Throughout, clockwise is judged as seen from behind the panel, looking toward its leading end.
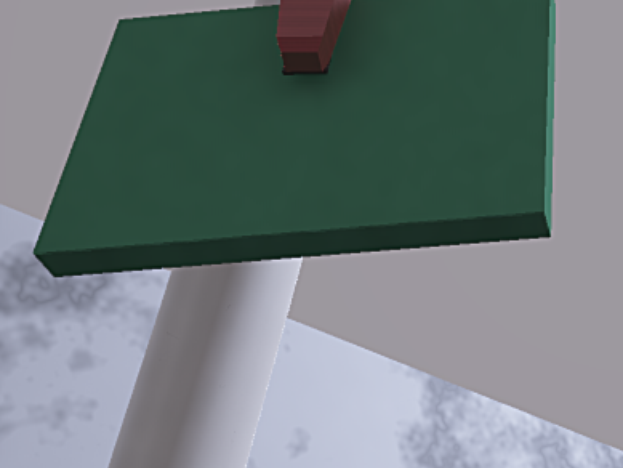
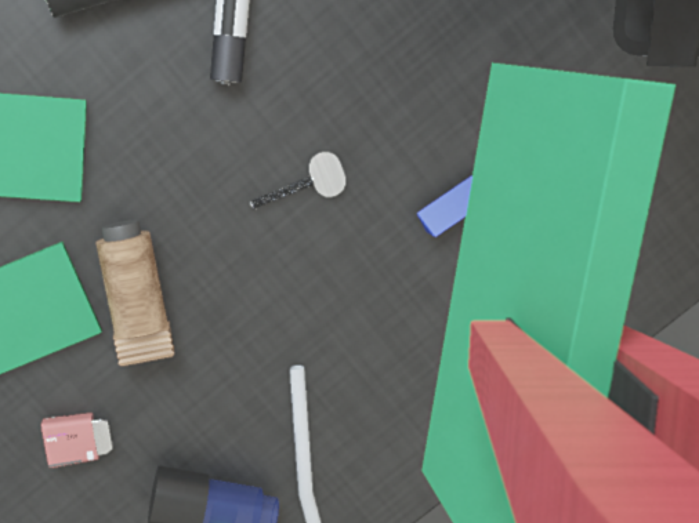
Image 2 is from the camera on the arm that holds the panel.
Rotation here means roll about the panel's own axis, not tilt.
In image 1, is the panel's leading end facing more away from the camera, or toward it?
toward
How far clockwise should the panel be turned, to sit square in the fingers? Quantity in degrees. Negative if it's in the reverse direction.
-7
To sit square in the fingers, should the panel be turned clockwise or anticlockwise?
anticlockwise
